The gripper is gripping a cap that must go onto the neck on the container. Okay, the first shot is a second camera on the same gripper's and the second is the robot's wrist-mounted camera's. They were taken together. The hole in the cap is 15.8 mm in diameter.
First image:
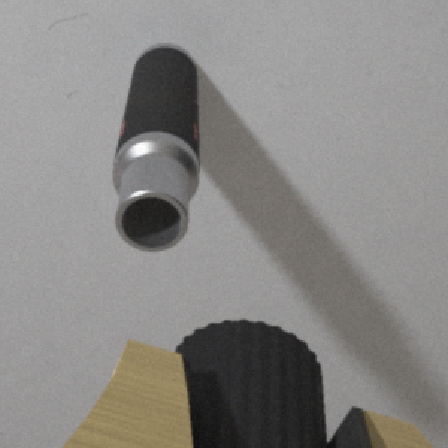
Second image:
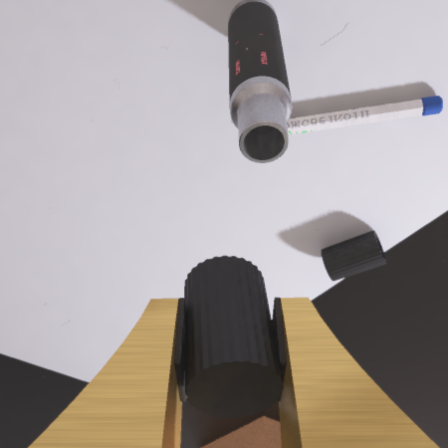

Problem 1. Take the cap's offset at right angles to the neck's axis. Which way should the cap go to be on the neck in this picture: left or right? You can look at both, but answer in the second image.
right
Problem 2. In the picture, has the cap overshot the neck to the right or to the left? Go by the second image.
It has overshot to the left.
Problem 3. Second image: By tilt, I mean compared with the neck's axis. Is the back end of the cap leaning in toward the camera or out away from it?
toward
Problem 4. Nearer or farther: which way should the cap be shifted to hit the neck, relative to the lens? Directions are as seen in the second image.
Nearer
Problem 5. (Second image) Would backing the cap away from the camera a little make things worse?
Yes
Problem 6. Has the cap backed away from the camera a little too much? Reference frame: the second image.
Yes
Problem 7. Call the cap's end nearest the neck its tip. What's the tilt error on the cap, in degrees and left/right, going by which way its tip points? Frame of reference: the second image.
4° left
